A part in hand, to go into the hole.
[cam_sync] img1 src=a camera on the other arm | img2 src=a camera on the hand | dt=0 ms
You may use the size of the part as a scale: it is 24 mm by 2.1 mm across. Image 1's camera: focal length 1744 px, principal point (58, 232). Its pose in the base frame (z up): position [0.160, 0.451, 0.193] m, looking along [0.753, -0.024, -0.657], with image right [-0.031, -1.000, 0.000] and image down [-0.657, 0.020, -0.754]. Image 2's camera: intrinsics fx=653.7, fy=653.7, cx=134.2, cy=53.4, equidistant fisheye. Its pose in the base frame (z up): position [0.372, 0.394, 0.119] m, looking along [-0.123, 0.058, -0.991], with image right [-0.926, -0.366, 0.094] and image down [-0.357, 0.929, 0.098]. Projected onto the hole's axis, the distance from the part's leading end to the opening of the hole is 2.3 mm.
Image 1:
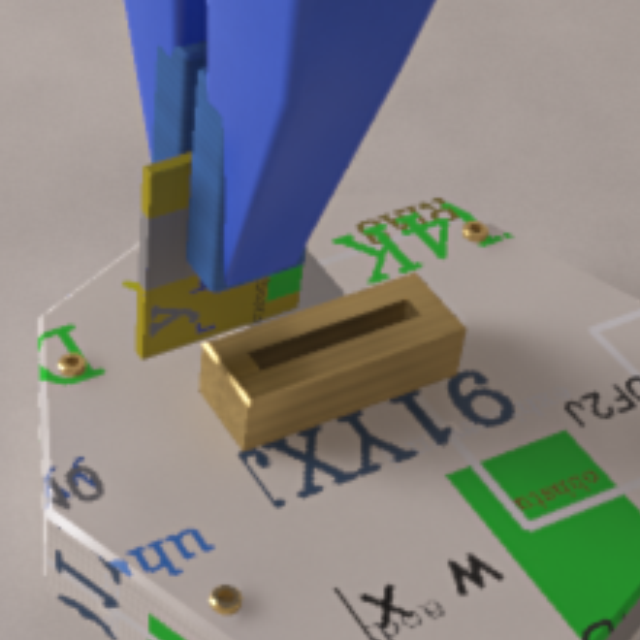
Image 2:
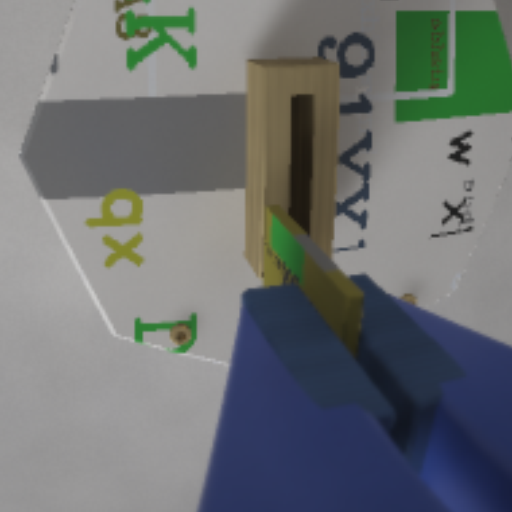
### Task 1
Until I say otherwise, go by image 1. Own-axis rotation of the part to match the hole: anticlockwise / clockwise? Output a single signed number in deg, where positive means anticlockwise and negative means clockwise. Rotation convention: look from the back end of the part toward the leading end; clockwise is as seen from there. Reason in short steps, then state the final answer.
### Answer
Across its leading end, its midline runs from (138, 356) to (294, 304)
Matched to the hole, that would run from (138, 356) to (294, 304)
So it's rolled about 0°
Answer: 0

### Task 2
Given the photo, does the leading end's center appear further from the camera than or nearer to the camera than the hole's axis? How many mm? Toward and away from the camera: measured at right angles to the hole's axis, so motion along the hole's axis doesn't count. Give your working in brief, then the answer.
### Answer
Image 1: leading end at (217, 330), hole at (335, 333)
Image 2: leading end at (269, 275), hole at (301, 175)
Let g be the gap along the axis, d the offset away from image 1's camera, and s the offset to the right in image 1
s ≈ -15.9 mm
In image 1 it looks -1.9 mm out along the axis: 0.72 g + 0.69 d + 0.03 s = -1.9
In image 2 it looks 6.5 mm out along the axis: 0.44 g - 0.9 d - 0.1 s = 6.5
Solving: g = 2.2 mm, d = -4.4 mm
Answer: 4.4 mm nearer

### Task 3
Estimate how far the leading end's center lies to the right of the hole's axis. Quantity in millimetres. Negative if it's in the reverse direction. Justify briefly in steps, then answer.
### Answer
Leading end at (217, 330), hole at (335, 333)
Gap along the axis ≈ 2.3 mm
Pushed straight in, it lands at (216, 342)
Its miss has a component of 117.3 px to the left
Scale that way ≈ 7.38 px/mm
Offset = 117.3 / 7.38 = 15.9 mm
Answer: -15.9
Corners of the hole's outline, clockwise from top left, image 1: (247, 352), (407, 298), (421, 315), (260, 370)
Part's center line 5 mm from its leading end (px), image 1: (219, 303)
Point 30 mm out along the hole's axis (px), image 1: (360, 162)
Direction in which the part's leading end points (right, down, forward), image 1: [0.00, 0.75, 0.66]
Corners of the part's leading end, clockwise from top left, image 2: (265, 205), (278, 204), (272, 339), (260, 341)
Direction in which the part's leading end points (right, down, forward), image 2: [-0.09, -0.10, 0.99]
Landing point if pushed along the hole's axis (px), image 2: (265, 270)
